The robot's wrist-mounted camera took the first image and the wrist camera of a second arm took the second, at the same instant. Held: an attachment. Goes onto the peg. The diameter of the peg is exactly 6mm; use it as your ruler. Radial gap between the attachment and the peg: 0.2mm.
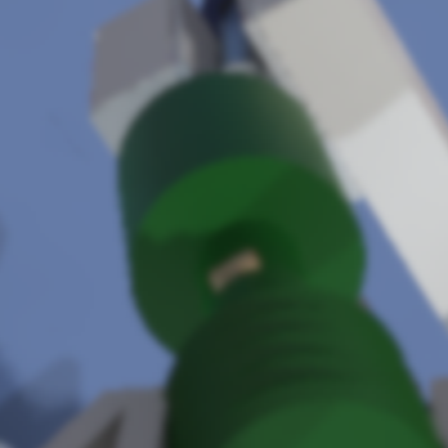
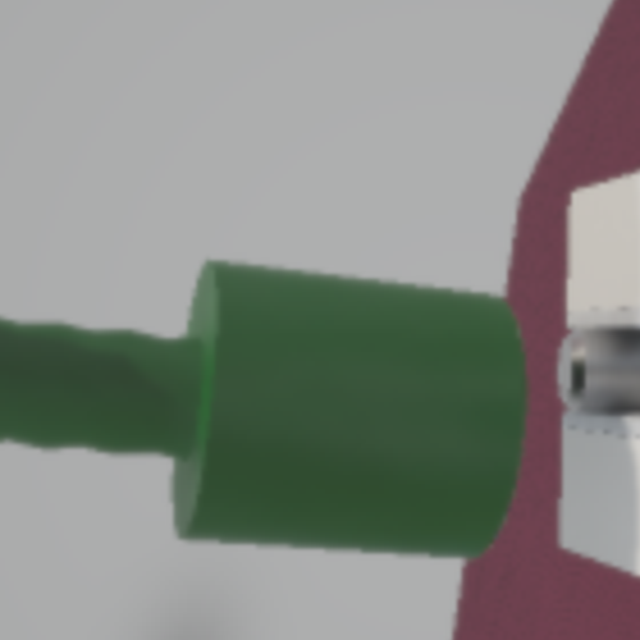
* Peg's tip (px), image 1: (244, 97)
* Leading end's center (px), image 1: (220, 169)
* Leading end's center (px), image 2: (482, 426)
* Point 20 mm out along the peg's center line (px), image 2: (279, 360)
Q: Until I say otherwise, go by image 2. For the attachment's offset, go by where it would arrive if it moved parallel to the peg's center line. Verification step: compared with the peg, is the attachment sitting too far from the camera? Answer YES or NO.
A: NO
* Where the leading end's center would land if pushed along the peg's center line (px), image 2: (573, 428)
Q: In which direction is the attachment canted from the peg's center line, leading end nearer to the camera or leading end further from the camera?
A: Further
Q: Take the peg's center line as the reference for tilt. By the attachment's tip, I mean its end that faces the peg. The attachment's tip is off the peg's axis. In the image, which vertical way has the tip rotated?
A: Down
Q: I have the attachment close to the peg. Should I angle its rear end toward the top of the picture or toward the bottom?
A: Bottom
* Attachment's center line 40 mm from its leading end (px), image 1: (289, 409)
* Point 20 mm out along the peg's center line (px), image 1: (239, 162)
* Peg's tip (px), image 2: (565, 369)
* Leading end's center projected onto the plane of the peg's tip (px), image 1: (222, 148)
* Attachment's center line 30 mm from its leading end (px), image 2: (21, 382)
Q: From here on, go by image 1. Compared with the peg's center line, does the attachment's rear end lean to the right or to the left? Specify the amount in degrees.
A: Right, 8°
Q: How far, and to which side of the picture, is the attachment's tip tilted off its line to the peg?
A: 8° to the left
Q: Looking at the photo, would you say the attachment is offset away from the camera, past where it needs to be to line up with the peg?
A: Yes
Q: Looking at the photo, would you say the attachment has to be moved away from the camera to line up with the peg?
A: No
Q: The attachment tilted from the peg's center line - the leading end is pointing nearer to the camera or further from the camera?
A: Nearer
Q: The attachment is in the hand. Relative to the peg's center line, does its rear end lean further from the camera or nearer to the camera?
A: Further
